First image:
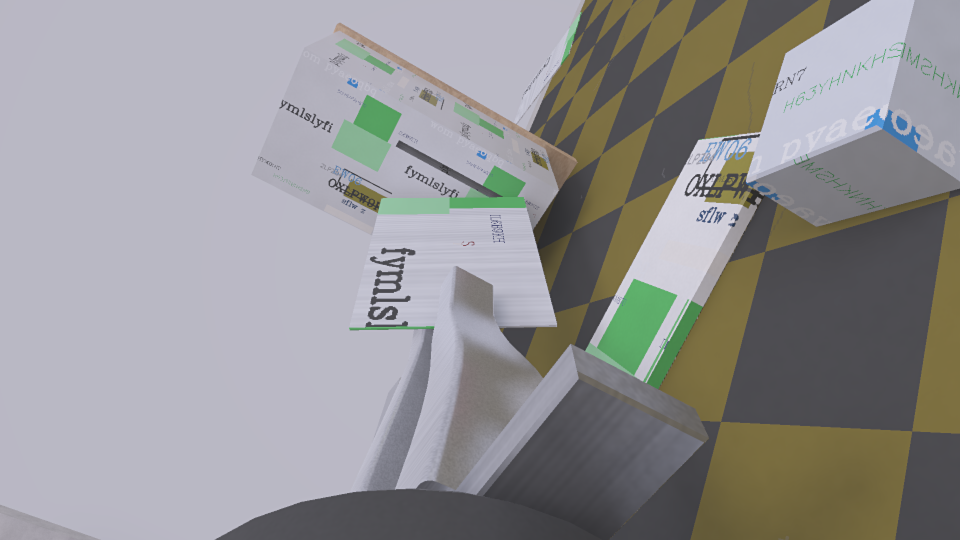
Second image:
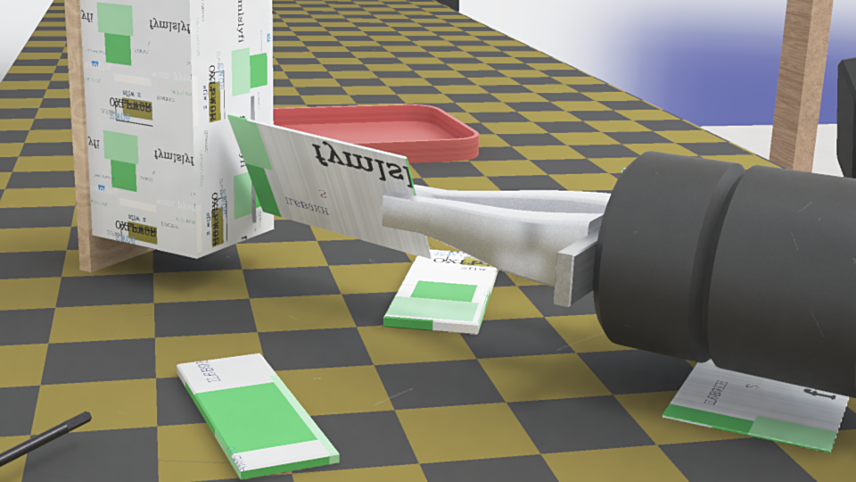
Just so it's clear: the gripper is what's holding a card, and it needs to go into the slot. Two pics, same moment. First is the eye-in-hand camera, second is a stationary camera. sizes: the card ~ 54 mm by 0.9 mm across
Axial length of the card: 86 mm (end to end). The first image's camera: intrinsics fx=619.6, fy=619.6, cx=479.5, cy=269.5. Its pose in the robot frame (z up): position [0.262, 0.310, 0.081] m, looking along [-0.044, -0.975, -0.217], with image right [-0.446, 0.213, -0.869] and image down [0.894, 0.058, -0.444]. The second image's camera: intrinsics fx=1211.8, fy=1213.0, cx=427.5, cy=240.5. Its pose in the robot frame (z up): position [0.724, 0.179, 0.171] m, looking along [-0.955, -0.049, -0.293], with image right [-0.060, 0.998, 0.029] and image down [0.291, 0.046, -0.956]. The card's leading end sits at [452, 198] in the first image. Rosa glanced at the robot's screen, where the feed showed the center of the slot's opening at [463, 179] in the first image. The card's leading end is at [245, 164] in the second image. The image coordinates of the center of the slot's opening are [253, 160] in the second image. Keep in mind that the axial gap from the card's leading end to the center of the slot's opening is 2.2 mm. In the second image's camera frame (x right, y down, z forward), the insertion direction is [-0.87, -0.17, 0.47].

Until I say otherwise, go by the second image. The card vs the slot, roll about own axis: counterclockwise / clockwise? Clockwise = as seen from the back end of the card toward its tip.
counterclockwise
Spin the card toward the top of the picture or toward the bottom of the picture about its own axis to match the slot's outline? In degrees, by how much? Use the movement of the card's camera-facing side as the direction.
up, 29 degrees
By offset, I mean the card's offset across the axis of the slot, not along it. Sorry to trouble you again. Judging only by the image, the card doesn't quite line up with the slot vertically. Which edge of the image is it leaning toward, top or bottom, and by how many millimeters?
Bottom, 2 mm
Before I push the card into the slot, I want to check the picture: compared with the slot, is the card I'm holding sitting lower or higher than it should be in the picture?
lower
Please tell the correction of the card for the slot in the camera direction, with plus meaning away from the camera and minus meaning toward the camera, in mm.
+8 mm
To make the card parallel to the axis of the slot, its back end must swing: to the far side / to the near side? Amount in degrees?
0 degrees
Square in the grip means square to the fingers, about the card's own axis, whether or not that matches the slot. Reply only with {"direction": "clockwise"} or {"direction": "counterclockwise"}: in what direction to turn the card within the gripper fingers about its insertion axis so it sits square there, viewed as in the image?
{"direction": "clockwise"}
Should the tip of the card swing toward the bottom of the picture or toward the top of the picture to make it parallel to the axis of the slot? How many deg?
down, 4 degrees
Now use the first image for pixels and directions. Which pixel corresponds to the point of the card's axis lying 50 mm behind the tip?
[453, 261]
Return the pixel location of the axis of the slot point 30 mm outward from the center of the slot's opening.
[460, 207]
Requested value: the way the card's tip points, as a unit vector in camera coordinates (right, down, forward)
[-0.04, -0.49, 0.87]
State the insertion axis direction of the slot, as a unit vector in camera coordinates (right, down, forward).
[0.01, -0.45, 0.89]
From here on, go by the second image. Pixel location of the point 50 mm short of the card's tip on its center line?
[343, 190]
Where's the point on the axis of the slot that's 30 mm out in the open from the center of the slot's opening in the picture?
[311, 170]
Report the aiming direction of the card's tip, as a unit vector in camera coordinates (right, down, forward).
[-0.85, -0.23, 0.46]
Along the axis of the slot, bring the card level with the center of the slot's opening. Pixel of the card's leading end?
[241, 164]
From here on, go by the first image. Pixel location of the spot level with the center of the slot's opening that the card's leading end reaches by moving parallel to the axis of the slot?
[453, 196]
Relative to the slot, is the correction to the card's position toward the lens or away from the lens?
Toward the lens
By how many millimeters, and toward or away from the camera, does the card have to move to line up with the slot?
7 mm toward the camera.
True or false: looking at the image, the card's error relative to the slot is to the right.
False
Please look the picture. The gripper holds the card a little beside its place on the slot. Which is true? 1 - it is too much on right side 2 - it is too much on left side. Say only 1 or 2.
2
